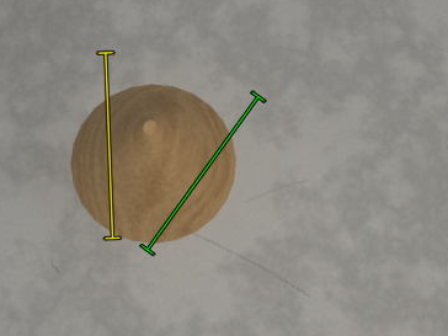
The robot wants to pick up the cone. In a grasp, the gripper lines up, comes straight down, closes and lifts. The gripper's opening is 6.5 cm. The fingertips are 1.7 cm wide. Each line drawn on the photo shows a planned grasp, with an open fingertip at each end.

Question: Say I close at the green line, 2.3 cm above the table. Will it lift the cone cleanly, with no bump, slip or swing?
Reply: No
